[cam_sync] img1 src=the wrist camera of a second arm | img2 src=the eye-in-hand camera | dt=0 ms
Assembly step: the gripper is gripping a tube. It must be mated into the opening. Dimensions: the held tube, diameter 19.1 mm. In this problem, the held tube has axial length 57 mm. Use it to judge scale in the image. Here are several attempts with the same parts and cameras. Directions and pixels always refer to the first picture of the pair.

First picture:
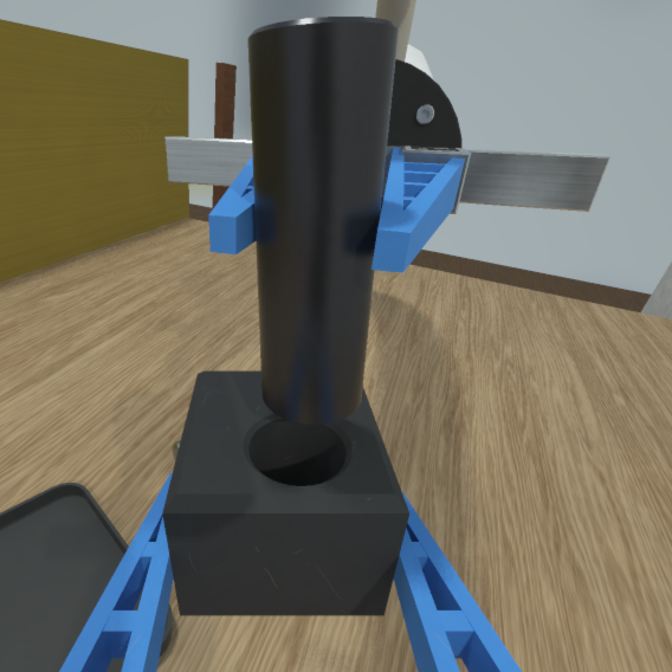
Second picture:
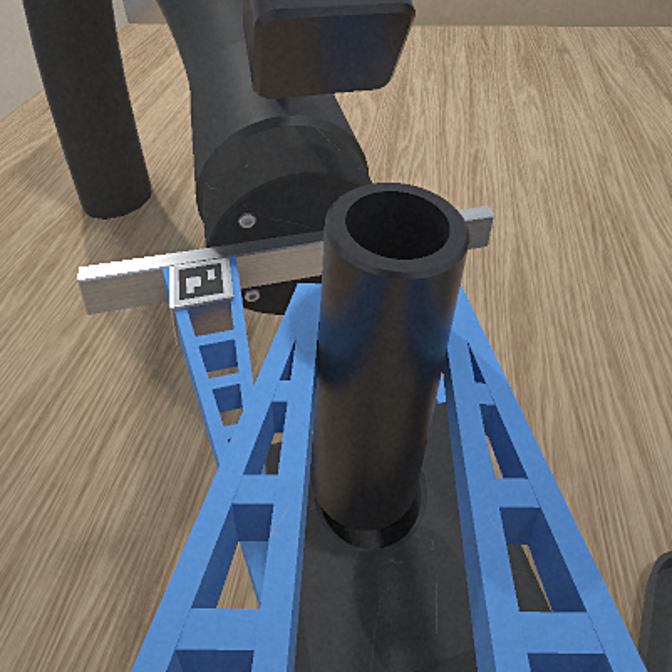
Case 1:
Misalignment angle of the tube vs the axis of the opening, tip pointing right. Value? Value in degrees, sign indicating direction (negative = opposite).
1.8

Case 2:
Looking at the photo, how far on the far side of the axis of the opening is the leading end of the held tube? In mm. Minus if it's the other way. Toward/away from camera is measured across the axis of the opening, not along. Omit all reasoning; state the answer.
2.8

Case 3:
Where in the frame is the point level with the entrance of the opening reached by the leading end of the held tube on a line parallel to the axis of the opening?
(308, 436)

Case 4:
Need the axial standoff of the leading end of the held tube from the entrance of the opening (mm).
11.0

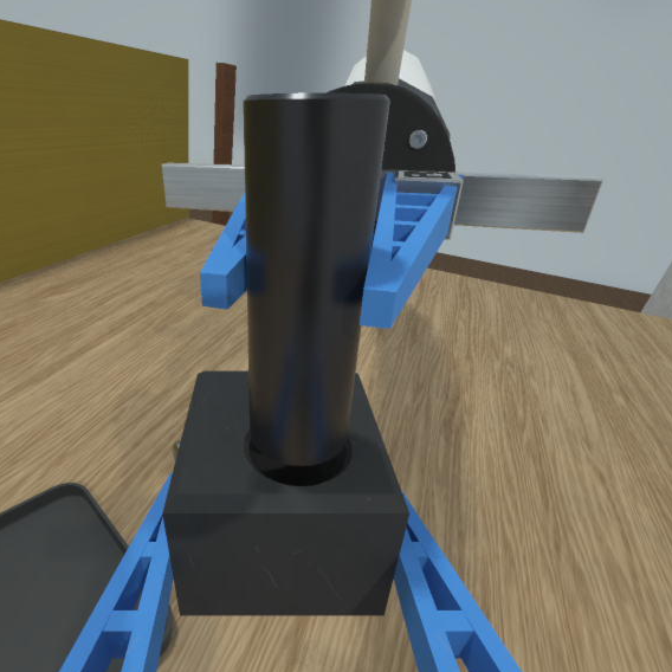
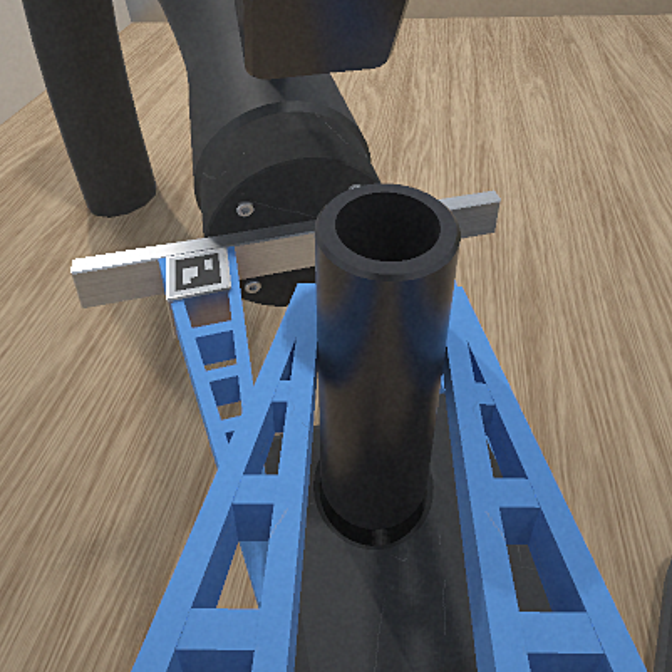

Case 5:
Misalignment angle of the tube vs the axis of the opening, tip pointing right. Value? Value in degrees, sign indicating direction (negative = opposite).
0.0

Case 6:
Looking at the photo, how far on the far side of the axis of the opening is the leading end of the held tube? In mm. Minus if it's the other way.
0.0

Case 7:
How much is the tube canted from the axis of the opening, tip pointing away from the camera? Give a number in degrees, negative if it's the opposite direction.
0.0

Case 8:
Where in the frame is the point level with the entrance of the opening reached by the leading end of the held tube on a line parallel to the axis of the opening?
(297, 444)

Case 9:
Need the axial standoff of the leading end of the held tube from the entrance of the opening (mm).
3.7

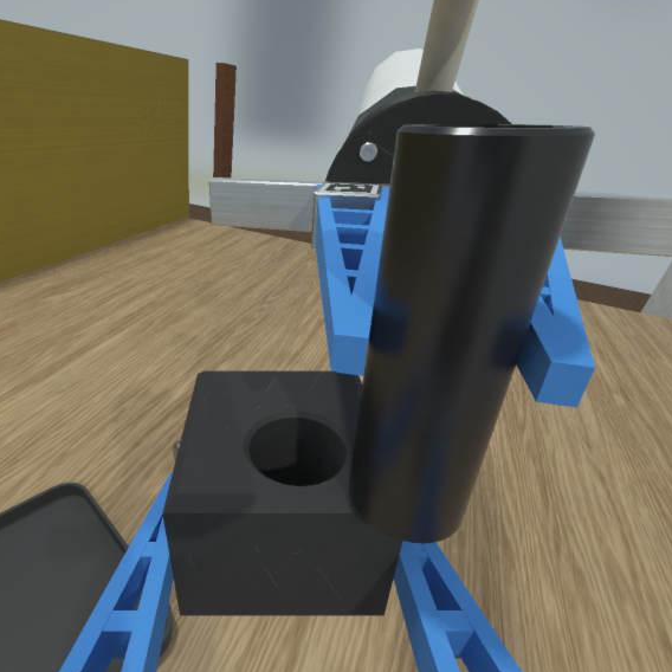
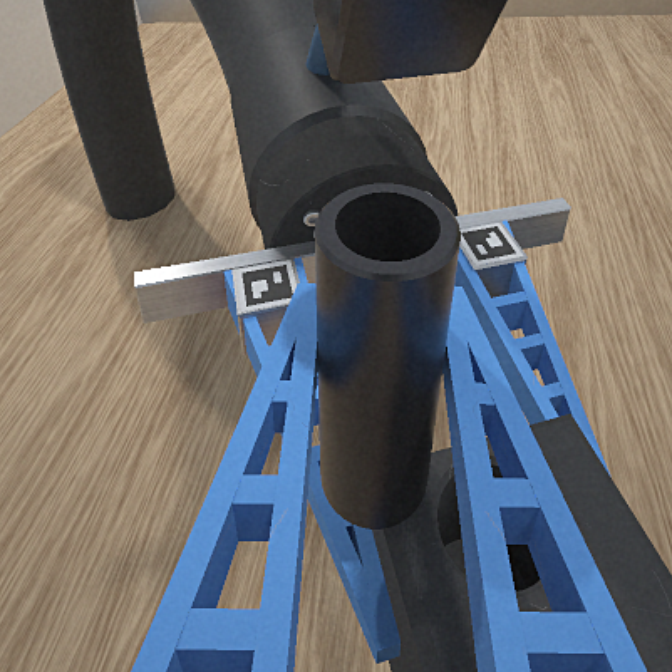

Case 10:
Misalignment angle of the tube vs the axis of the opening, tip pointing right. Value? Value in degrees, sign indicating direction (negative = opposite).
0.0

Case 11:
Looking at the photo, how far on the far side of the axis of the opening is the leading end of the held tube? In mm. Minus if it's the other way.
-7.9

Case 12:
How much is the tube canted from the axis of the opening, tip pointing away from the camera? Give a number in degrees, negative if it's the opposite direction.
0.0

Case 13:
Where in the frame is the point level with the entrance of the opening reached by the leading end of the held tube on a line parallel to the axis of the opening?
(403, 496)

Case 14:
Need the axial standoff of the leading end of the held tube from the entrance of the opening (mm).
0.5

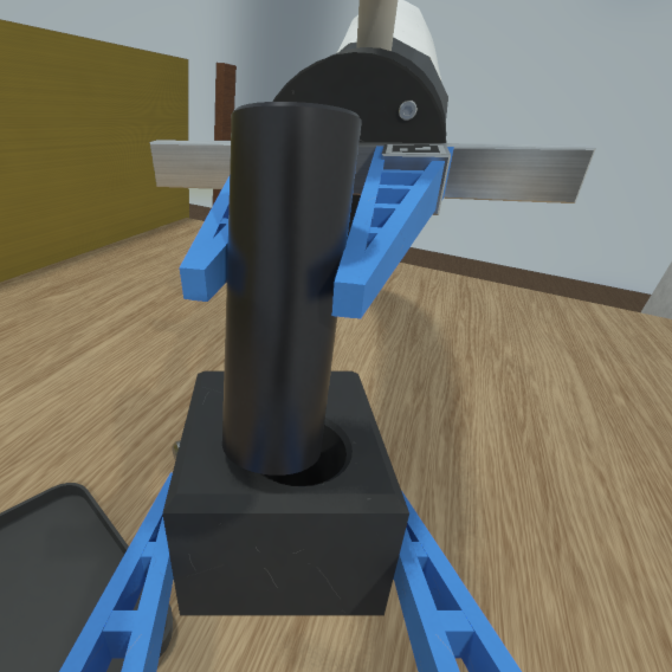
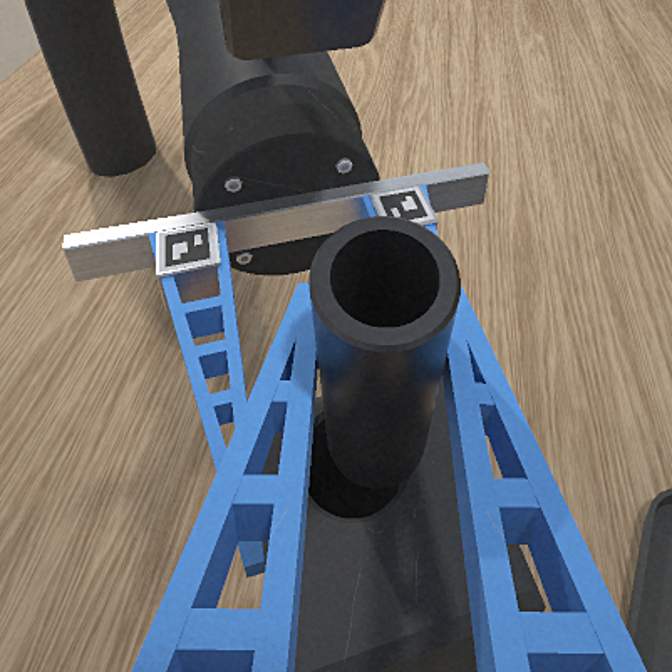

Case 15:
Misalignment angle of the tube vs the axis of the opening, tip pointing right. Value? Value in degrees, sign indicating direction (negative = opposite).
-2.7

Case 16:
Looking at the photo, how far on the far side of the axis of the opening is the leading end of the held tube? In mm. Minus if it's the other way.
-2.8

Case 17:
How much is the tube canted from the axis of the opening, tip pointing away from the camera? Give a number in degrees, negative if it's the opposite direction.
-9.3

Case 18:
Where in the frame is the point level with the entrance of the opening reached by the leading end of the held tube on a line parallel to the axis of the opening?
(271, 453)

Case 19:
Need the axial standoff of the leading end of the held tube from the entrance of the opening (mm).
2.3

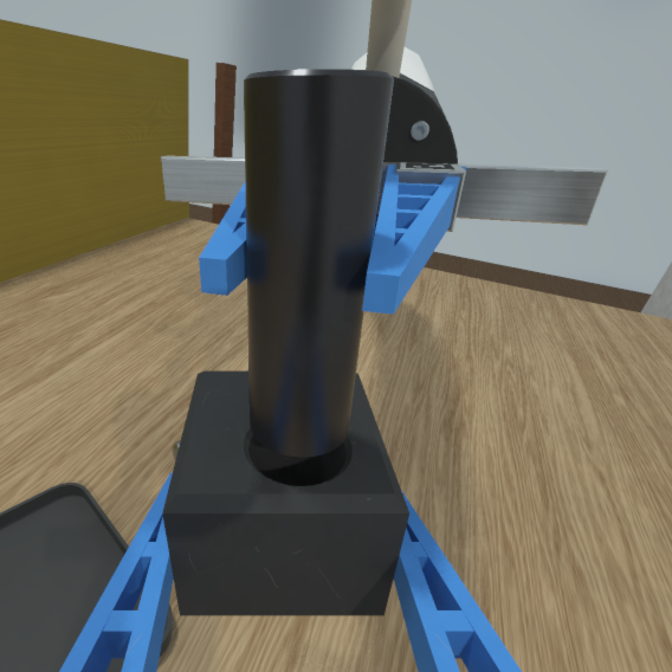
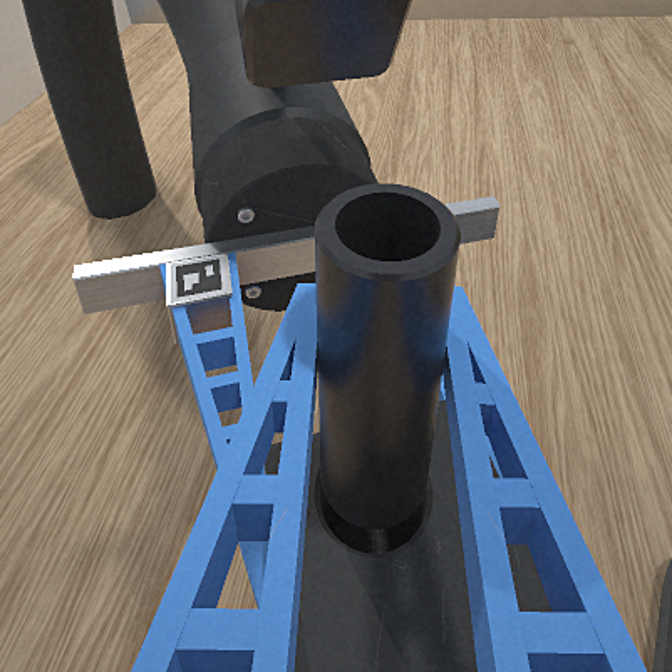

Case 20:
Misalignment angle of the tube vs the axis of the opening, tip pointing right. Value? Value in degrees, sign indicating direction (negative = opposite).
-0.1

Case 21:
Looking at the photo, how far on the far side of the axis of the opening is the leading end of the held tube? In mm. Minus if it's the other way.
-0.2

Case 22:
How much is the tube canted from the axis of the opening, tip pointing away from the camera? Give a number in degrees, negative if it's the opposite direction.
0.0

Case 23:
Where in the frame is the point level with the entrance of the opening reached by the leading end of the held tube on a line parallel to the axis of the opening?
(297, 445)

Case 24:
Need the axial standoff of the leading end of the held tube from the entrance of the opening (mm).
6.0
